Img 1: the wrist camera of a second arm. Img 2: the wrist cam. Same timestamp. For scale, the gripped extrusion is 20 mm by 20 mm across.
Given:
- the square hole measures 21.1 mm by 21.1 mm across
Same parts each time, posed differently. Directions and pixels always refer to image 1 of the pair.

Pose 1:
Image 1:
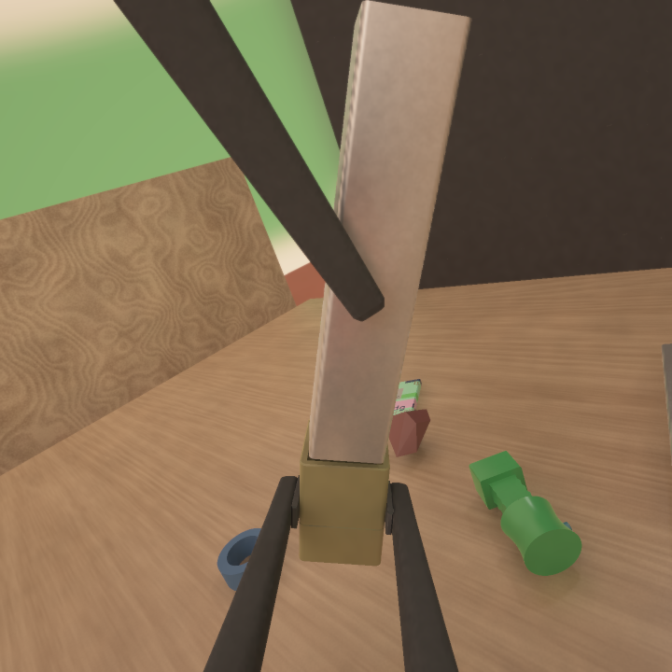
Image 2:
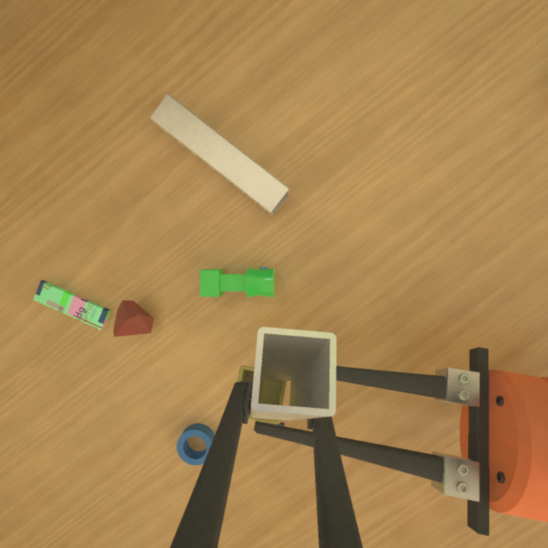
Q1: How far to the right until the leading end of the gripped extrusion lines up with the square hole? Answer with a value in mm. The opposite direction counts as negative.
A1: 0.4
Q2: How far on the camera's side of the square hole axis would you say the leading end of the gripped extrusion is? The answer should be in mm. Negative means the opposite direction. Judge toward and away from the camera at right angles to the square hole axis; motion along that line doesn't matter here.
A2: 6.6
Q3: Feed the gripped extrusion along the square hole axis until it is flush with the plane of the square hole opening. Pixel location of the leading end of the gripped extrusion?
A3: (344, 454)
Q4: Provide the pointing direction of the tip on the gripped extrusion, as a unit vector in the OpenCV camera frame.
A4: [-0.12, 0.91, 0.39]

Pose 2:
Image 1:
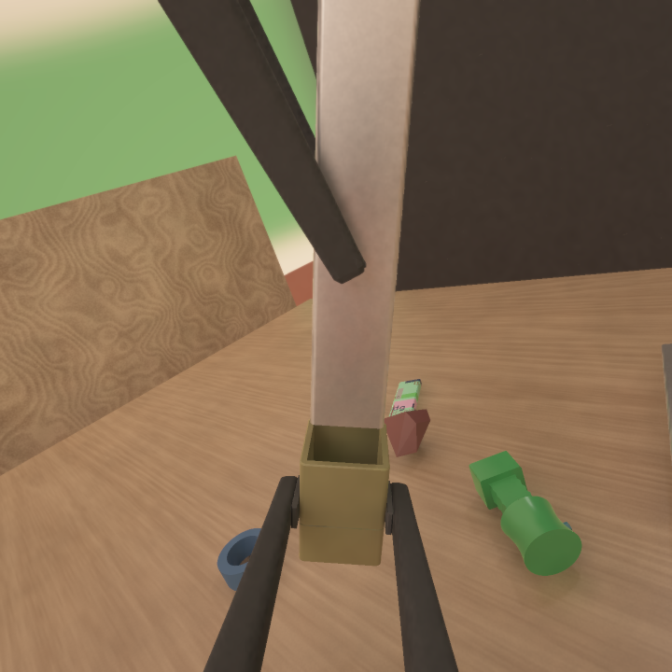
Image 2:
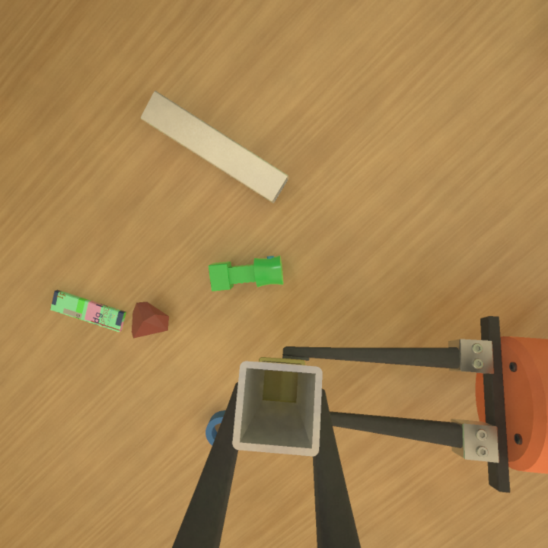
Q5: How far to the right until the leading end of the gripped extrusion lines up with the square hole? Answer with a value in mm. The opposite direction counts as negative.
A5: 0.0
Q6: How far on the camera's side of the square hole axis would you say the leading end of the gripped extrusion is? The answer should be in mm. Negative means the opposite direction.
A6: 0.0
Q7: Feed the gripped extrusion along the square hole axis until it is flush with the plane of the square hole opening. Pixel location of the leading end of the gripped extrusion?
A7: (346, 440)
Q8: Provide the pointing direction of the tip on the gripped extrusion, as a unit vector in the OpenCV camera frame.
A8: [-0.04, 0.93, 0.36]

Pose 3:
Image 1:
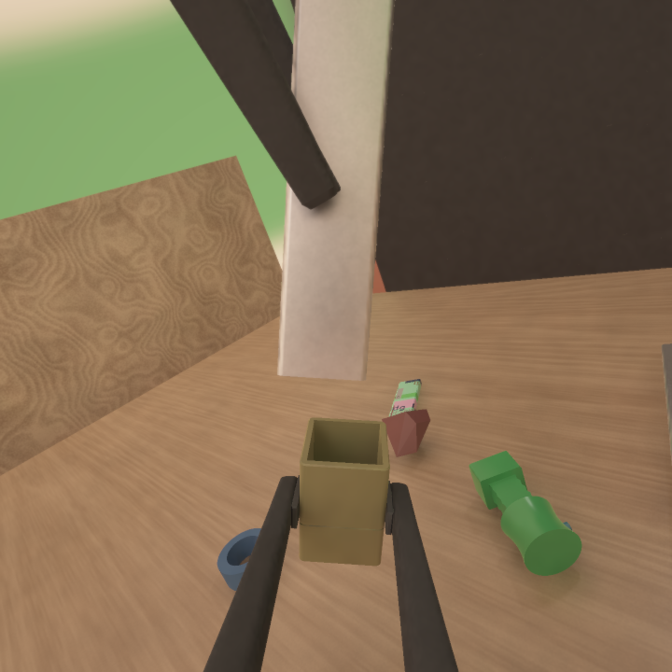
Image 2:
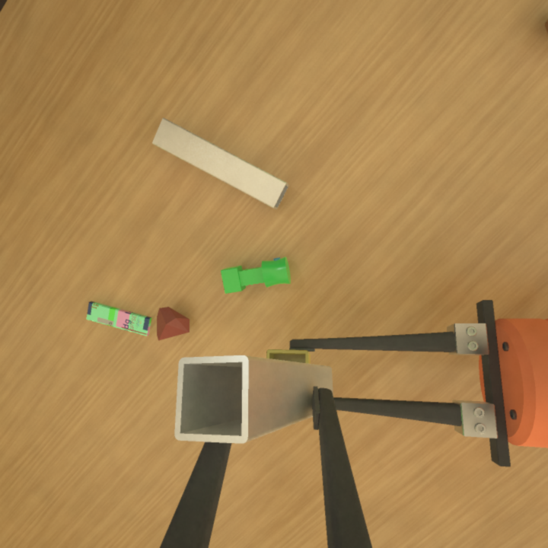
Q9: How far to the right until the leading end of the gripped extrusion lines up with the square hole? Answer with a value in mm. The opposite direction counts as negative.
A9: 7.1
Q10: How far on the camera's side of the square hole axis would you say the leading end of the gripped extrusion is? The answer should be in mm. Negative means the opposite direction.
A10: 15.0
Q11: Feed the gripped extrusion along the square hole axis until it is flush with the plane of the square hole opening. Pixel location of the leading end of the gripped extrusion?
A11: (319, 472)
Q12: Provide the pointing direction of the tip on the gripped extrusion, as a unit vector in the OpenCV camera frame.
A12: [-0.07, 0.99, 0.13]
